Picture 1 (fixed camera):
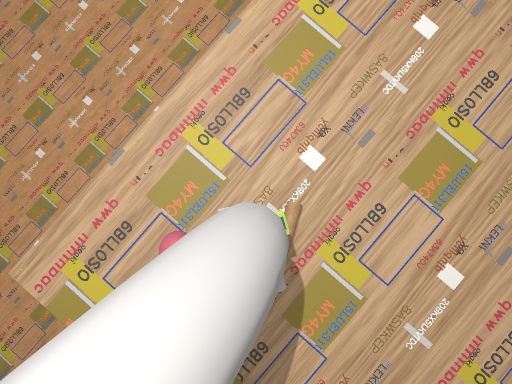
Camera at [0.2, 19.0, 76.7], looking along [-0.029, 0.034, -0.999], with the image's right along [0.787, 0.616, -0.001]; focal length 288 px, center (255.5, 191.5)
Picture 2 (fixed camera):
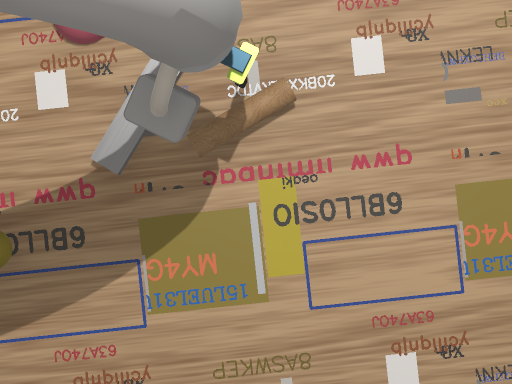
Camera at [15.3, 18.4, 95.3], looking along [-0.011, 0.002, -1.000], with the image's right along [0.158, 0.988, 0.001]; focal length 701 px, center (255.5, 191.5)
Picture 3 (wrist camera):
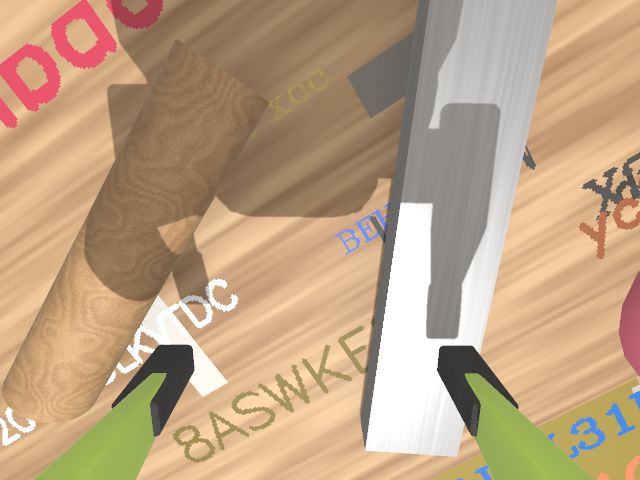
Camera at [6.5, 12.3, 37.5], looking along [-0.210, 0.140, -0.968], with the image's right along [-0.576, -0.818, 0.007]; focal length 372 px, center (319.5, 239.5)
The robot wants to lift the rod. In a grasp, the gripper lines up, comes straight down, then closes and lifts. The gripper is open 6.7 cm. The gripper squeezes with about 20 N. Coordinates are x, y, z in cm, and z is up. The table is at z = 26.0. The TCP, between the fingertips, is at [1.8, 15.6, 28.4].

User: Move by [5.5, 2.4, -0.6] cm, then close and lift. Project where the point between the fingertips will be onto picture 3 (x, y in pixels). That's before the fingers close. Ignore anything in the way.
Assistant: [126, 245]

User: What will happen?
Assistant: It slips out of the fingers as they lift.

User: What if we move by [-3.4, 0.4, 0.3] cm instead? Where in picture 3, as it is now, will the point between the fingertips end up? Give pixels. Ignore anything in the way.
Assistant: [371, 457]

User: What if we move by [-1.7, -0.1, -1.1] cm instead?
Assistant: [351, 376]

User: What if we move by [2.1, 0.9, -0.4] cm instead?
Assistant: [248, 313]

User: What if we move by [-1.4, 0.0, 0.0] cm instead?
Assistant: [345, 395]
